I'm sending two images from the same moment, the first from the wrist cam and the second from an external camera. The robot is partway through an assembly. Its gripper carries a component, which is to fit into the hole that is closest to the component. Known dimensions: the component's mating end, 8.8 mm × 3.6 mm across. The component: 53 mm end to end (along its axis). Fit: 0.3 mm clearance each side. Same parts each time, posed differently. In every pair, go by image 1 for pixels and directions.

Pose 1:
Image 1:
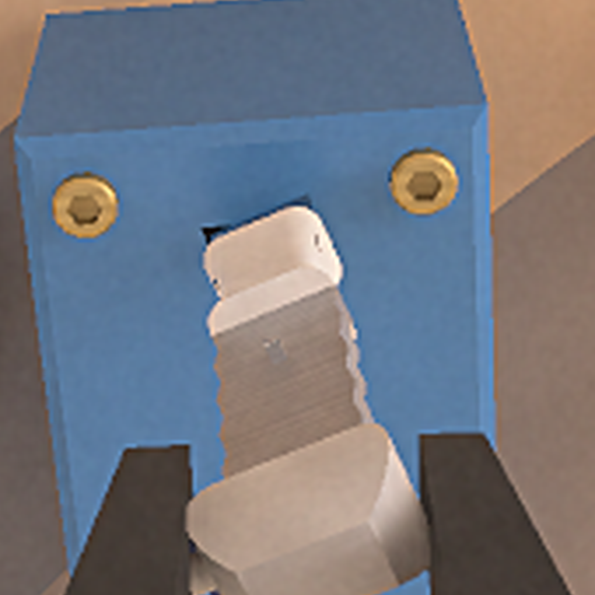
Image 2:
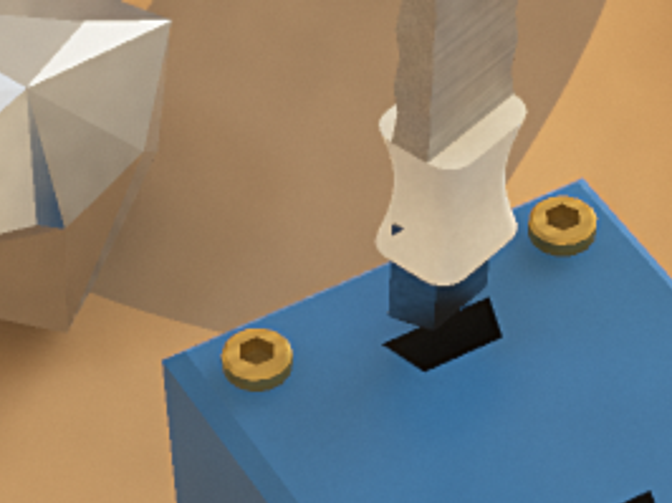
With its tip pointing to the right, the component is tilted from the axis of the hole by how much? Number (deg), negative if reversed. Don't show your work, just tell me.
-3
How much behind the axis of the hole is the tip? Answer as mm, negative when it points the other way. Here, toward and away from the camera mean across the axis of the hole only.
-2
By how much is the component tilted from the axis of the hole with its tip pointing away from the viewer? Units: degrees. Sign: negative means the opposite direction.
0
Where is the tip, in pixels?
(267, 231)

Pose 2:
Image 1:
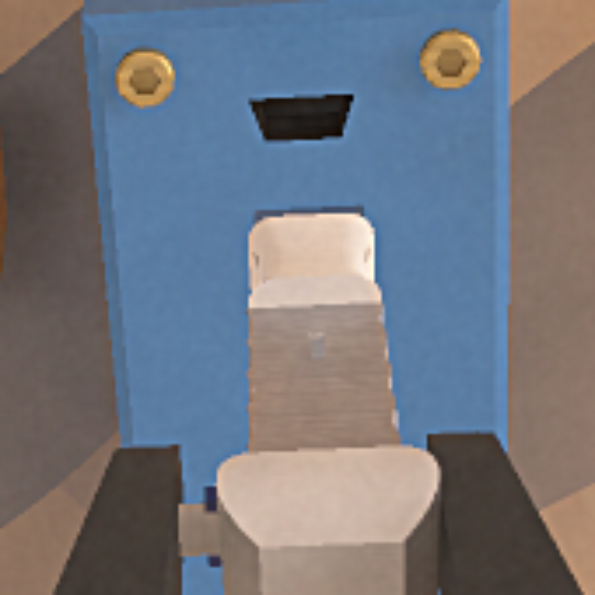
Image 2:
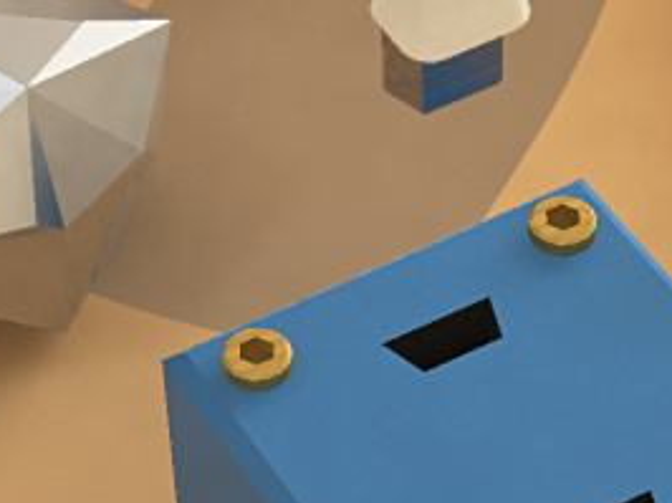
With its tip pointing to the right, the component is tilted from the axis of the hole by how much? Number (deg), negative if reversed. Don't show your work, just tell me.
0
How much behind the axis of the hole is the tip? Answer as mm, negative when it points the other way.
0
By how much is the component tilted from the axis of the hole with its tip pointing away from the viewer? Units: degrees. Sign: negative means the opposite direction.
0
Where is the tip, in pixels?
(309, 227)
